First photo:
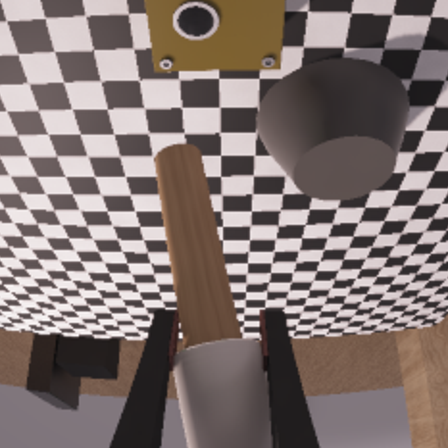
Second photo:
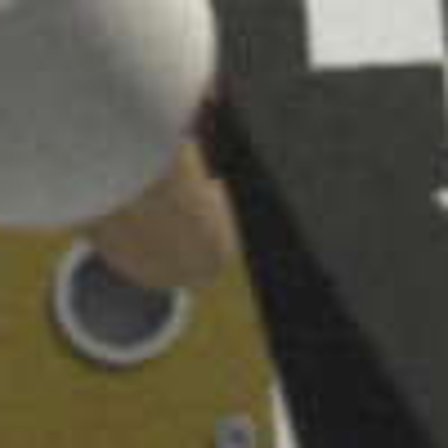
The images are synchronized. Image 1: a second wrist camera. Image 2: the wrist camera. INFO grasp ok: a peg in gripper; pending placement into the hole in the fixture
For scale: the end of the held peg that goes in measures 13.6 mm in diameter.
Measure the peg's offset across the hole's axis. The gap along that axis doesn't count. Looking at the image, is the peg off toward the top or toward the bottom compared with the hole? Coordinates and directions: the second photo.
It's off toward the top of the image.

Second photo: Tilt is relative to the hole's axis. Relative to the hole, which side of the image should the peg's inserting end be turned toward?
Left

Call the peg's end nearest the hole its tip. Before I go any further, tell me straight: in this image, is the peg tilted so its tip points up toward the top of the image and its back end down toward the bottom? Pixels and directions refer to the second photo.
No

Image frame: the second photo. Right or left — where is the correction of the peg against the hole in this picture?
Left

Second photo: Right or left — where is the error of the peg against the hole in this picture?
Right

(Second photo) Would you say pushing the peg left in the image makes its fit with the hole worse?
No
